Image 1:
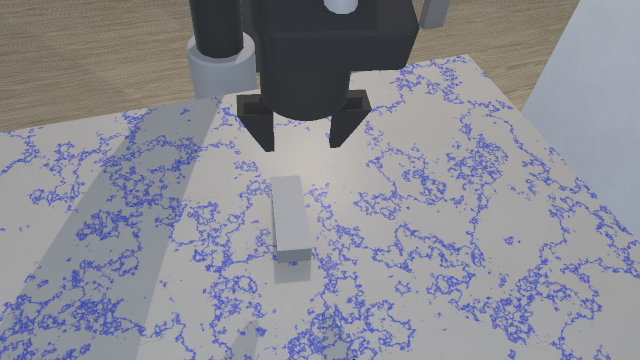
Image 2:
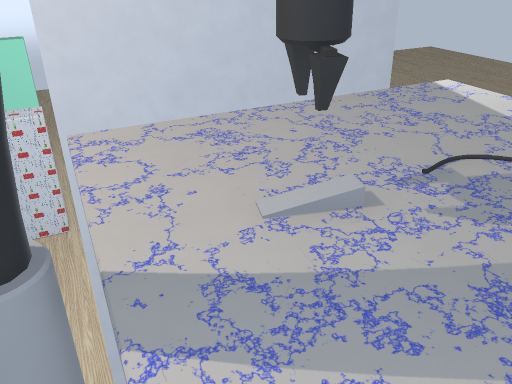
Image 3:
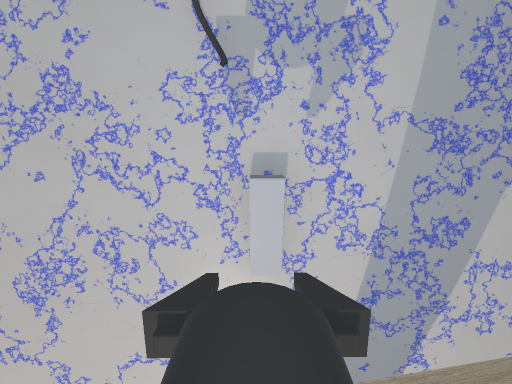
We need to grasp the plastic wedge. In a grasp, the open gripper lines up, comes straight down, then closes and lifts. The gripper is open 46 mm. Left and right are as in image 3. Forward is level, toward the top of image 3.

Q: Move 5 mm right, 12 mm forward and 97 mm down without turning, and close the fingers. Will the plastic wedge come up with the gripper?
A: Yes.

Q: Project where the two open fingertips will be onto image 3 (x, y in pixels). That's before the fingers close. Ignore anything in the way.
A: (237, 214) and (285, 213)

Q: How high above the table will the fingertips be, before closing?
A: 4 mm
